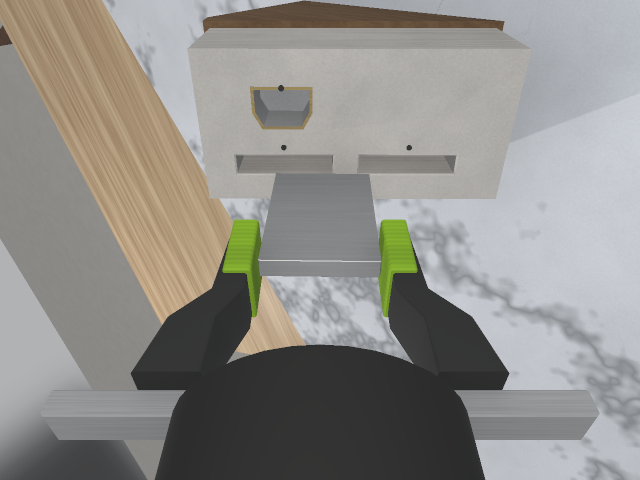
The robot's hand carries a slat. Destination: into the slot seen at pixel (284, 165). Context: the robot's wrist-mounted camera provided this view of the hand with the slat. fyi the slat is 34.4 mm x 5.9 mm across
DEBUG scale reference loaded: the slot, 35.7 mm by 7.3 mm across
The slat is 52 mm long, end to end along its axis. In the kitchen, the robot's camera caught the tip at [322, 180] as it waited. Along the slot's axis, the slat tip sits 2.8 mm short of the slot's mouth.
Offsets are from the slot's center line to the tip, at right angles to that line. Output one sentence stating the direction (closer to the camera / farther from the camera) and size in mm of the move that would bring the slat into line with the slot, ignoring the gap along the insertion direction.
Move it 3.6 mm closer to the camera.
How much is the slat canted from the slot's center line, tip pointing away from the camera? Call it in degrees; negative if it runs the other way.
-2
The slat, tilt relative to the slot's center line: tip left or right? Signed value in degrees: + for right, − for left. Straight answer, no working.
1
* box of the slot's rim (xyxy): [235, 155, 332, 174]
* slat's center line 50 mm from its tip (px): [319, 264]
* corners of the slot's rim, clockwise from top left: [235, 155], [332, 156], [332, 174], [237, 173]
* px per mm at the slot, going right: 2.7
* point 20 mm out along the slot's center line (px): [280, 190]
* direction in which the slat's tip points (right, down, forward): [0.02, -0.58, 0.81]
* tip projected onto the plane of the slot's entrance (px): [322, 177]
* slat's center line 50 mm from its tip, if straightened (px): [322, 260]
